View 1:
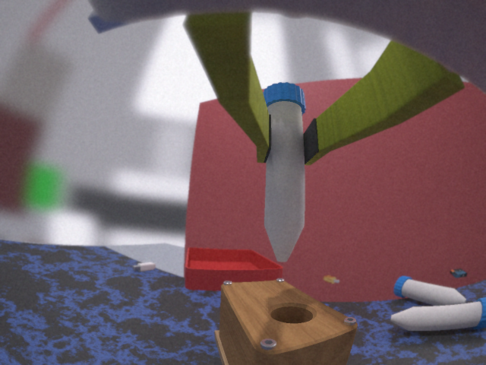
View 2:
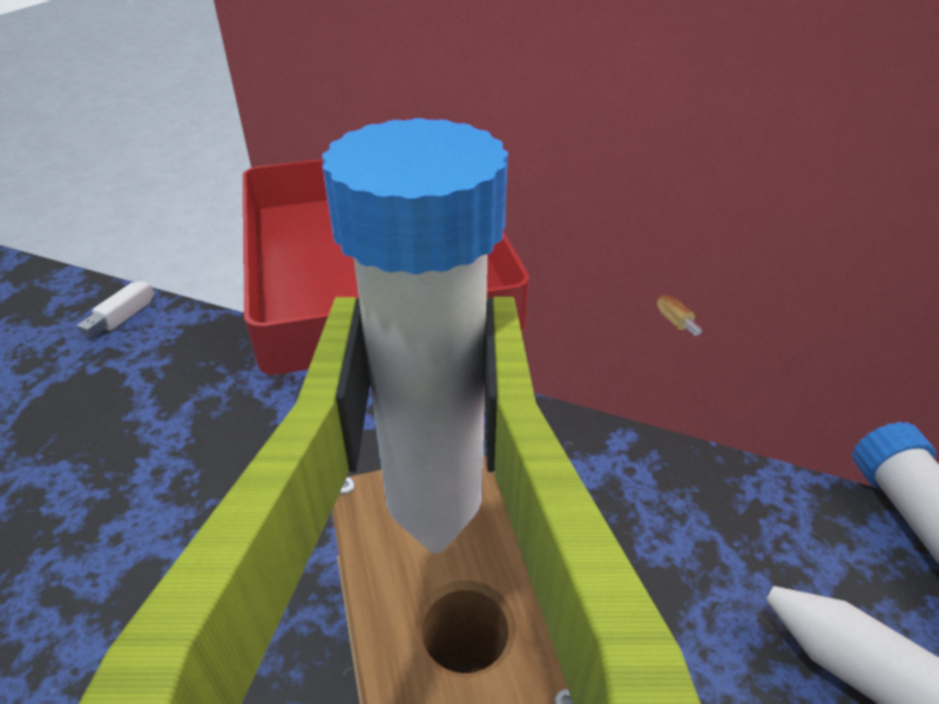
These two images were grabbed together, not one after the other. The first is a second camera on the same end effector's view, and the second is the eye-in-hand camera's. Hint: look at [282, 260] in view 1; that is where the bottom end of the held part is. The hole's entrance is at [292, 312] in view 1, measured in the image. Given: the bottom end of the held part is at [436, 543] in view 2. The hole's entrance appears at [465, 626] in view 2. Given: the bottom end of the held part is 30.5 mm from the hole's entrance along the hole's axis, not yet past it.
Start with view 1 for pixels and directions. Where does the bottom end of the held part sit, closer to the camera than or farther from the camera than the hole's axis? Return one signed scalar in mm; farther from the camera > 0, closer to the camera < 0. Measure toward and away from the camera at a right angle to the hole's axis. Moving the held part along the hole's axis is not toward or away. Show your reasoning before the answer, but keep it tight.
View 1: leading end at [282, 260], hole at [292, 312]
View 2: leading end at [436, 543], hole at [465, 626]
Let g be the gap along the axis, d the offset away from view 1's camera, and s the offset to the right in view 1
s ≈ -8.8 mm
In view 1 it looks 29.4 mm out along the axis: 0.9 g + 0.44 d + 0.02 s = 29.4
In view 2 it looks 20.1 mm out along the axis: 0.46 g + 0.86 d - 0.21 s = 20.1
Solving: g = 30.4 mm, d = 4.9 mm
Final answer: +4.9

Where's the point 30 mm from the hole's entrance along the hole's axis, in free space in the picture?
[297, 264]

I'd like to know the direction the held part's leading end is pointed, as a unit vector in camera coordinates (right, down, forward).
[-0.05, 0.97, -0.22]

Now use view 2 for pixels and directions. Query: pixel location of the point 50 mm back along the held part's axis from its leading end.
[429, 408]

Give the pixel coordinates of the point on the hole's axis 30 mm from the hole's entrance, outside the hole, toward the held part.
[464, 567]

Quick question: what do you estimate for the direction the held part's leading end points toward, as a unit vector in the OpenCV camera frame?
[0.00, 0.76, 0.65]

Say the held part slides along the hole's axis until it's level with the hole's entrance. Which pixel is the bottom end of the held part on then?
[439, 603]

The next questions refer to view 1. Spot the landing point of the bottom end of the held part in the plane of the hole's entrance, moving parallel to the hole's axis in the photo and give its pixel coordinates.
[277, 307]

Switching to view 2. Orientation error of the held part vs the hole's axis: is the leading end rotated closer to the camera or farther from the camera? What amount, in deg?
0 deg
